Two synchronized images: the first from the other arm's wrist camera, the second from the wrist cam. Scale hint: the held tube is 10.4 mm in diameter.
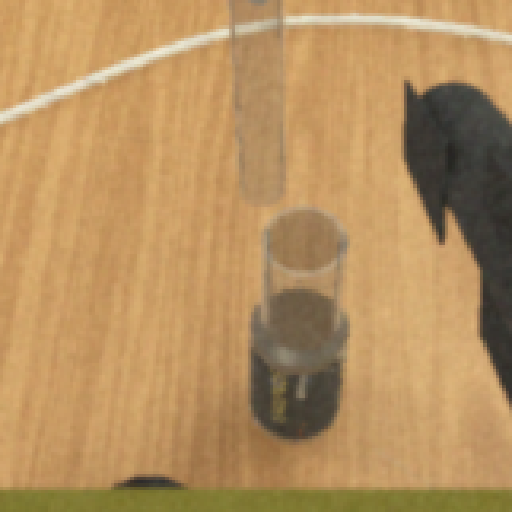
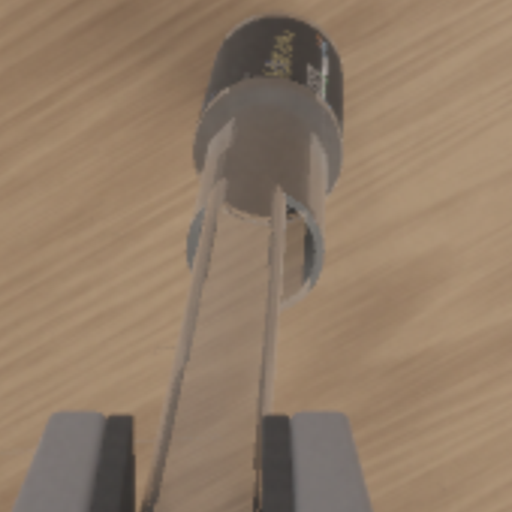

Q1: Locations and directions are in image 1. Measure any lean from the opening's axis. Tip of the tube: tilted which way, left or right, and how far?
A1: 2° to the right
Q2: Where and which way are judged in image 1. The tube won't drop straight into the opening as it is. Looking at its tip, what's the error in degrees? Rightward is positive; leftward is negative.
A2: +2°
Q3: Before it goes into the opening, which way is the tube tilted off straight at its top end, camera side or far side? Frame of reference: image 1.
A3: Far side
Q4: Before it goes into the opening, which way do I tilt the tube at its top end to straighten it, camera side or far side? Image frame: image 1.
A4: Camera side
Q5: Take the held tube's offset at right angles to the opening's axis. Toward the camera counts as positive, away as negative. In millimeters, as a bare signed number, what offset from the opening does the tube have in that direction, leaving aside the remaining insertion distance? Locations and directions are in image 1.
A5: -6
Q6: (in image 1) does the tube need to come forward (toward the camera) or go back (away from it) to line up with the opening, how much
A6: forward, 6 mm
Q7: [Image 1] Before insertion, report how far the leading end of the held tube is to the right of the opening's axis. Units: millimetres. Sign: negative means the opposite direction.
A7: -10
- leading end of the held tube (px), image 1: (262, 188)
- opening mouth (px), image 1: (304, 240)
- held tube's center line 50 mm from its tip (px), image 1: (256, 21)
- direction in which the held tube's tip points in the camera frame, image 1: [0.01, 0.67, 0.74]
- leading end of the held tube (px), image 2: (247, 208)
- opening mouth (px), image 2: (255, 251)
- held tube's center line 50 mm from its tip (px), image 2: (219, 400)
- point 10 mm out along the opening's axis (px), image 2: (250, 284)
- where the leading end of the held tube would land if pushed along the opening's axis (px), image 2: (252, 175)
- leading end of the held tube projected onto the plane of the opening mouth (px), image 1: (262, 218)
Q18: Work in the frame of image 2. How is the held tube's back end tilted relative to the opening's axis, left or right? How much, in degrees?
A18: 0°
